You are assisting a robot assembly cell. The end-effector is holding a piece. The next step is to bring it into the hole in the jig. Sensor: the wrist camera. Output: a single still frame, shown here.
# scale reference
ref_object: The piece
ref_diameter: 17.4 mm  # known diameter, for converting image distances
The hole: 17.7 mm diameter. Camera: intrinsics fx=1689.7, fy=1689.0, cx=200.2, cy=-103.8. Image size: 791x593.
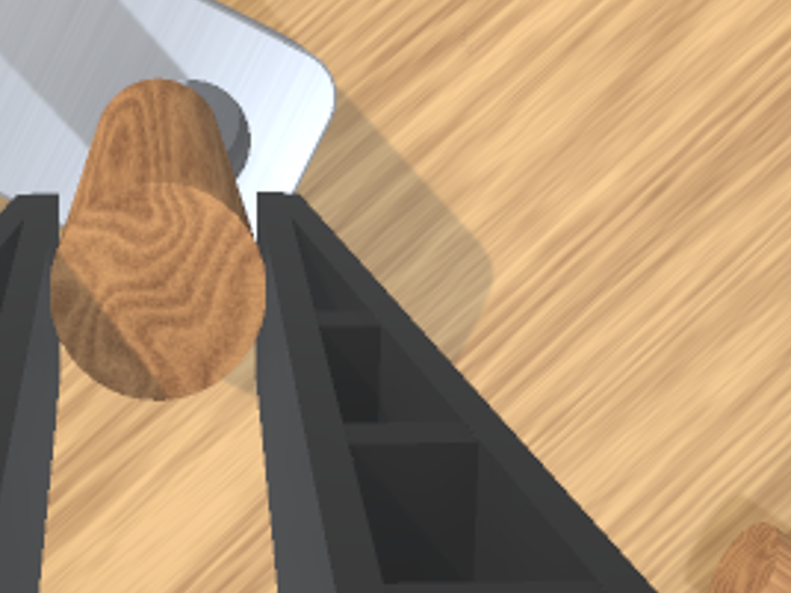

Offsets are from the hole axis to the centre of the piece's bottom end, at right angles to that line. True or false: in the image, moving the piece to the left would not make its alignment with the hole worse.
False
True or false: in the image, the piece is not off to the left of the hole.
False
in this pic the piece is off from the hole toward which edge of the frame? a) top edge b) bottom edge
a
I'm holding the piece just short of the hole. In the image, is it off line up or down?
up
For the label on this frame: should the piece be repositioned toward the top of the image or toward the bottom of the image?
Bottom
